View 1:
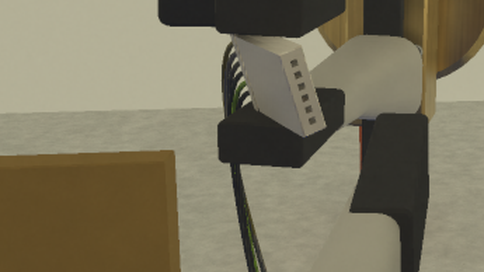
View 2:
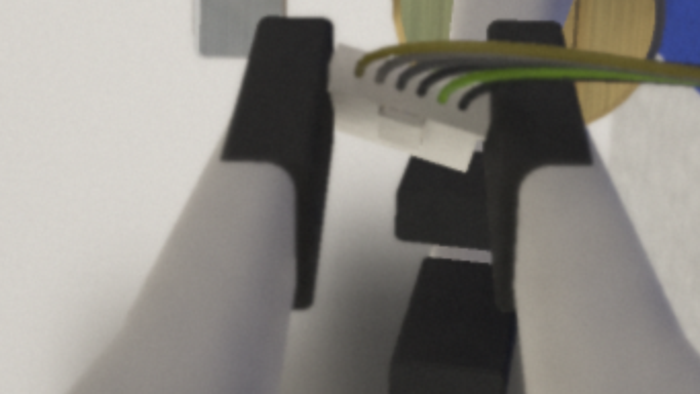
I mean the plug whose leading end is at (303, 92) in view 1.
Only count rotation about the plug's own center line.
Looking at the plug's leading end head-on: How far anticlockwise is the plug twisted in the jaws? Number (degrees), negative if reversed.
16.7
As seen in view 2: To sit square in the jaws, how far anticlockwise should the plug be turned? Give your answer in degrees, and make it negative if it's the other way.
16.7
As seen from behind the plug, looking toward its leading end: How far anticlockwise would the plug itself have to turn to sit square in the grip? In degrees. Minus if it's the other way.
16.7
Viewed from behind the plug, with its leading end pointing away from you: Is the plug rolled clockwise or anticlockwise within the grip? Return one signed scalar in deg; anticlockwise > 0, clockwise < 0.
-16.7
